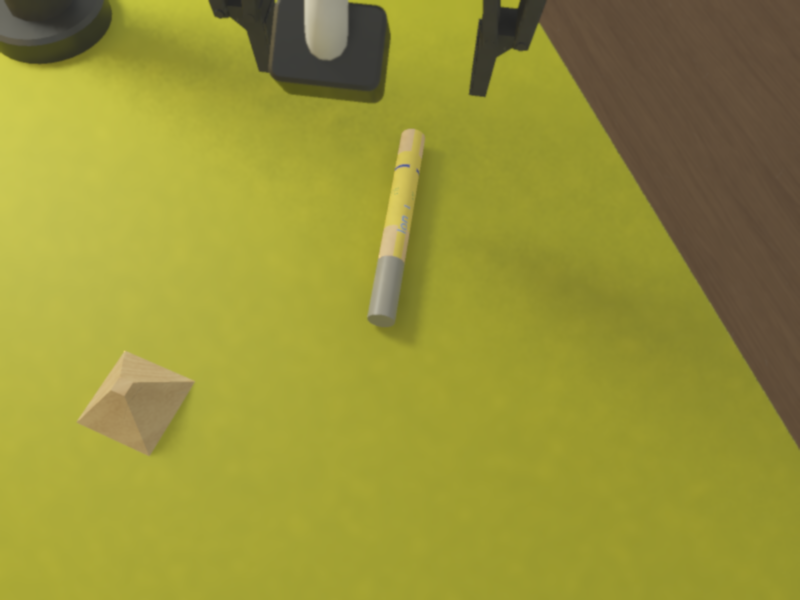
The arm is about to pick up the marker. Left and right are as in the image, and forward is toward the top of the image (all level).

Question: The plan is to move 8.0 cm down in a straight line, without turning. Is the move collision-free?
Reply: Yes.
